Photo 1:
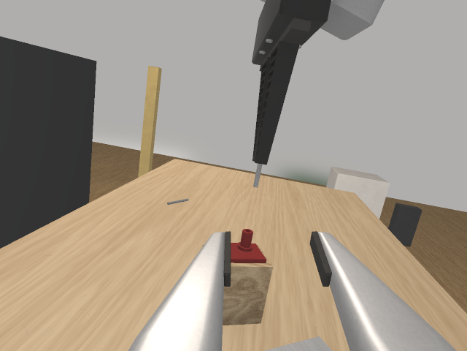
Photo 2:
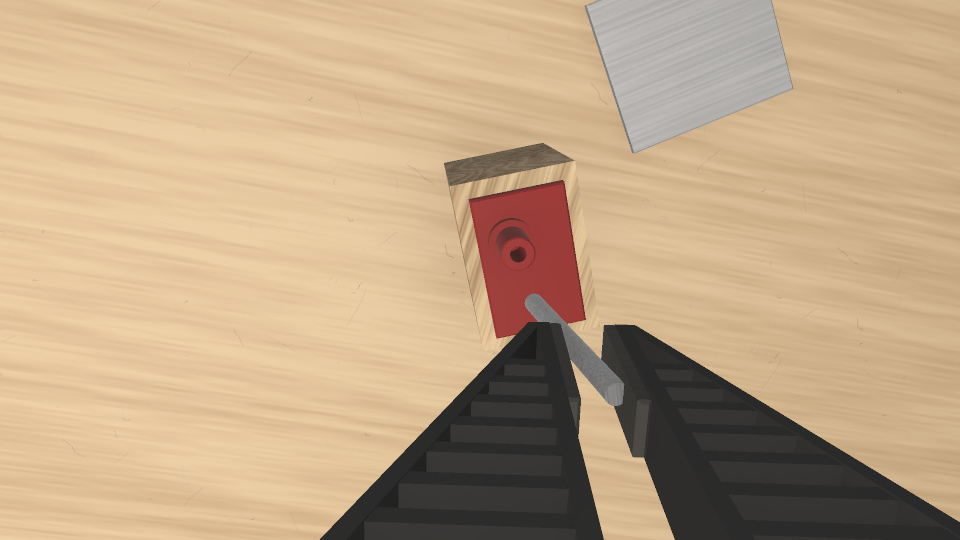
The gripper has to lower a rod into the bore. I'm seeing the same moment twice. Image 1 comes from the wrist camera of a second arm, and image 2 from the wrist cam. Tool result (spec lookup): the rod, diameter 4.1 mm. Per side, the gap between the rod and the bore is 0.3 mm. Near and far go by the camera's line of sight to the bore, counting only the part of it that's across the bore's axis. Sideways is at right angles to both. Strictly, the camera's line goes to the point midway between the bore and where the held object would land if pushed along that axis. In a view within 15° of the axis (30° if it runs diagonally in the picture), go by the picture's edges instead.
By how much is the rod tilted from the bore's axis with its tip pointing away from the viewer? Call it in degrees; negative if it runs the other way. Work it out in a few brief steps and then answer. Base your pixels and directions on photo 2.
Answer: Tip at (533, 302)
30 mm back along its center line: (582, 355)
If it were straight, that would be at (559, 355)
The difference has a component of 11.0 px away from the viewer
At about 5.06 px/mm, that's 11.0 / 5.06 = 2.2 mm
Its back end leans asin(2.2 / 30) = 4° that way, so its tip points toward the viewer
Answer: -4
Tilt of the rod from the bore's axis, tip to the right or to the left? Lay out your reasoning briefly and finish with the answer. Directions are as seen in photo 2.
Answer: Tip at (533, 302)
30 mm back along its center line: (582, 355)
If it were straight, that would be at (559, 355)
The difference has a component of 19.8 px to the right
At about 5.56 px/mm, that's 19.8 / 5.56 = 3.6 mm
Its back end leans asin(3.6 / 30) = 7° that way, so its tip points to the left
Answer: left
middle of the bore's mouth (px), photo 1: (248, 230)
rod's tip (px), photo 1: (255, 186)
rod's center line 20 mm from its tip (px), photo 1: (259, 165)
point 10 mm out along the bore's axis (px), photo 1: (249, 220)
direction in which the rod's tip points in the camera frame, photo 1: [-0.16, 0.92, 0.37]
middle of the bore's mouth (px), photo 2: (518, 254)
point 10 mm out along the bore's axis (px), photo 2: (523, 263)
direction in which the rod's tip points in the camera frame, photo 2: [-0.22, -0.28, 0.94]
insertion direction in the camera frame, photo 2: [-0.08, -0.27, 0.96]
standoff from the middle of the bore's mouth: 40.9 mm
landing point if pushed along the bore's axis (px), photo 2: (510, 255)
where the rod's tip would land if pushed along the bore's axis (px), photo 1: (247, 229)
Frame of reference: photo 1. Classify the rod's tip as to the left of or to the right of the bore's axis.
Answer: left
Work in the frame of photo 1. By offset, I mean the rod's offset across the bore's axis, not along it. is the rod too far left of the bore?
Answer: yes
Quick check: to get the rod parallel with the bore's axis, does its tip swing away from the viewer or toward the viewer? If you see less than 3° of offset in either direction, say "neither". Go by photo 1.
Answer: toward
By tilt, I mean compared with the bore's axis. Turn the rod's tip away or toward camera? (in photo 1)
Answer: toward
